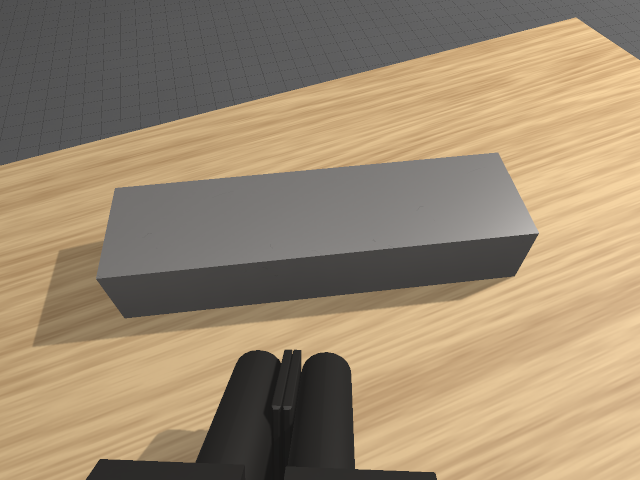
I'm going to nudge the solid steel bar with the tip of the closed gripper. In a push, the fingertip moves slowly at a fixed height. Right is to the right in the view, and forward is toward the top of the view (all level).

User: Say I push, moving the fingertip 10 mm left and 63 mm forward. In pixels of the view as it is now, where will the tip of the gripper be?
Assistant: (268, 199)

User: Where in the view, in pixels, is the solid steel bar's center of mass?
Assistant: (317, 232)

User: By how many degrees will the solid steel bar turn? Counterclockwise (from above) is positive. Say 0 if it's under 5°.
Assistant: -27
